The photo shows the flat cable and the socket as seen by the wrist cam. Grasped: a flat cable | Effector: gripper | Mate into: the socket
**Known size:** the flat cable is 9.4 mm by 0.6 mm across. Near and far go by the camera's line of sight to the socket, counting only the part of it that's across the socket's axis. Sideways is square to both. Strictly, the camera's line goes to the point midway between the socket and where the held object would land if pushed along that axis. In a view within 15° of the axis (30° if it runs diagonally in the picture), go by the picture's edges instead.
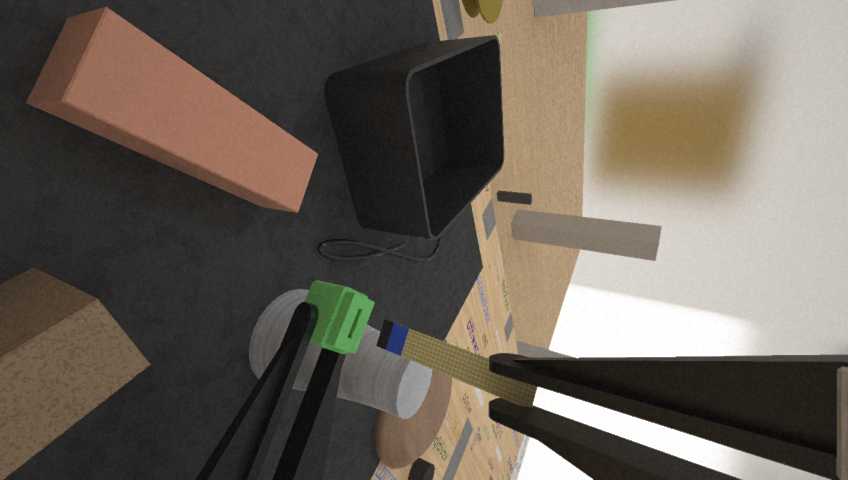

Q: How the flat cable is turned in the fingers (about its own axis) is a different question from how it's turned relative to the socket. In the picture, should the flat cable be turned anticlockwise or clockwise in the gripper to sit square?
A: anticlockwise

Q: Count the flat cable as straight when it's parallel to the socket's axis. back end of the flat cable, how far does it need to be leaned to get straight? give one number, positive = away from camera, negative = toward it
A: -17°

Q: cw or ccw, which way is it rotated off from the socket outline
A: ccw

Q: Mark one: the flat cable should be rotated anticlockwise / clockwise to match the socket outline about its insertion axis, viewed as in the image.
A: clockwise

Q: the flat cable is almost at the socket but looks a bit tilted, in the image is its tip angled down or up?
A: its tip is angled up.

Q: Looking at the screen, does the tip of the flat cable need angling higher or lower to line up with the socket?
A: Lower

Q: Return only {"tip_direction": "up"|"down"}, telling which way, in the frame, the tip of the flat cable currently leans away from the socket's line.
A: {"tip_direction": "up"}

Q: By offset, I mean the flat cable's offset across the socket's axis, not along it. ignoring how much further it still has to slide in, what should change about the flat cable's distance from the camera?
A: make it closer
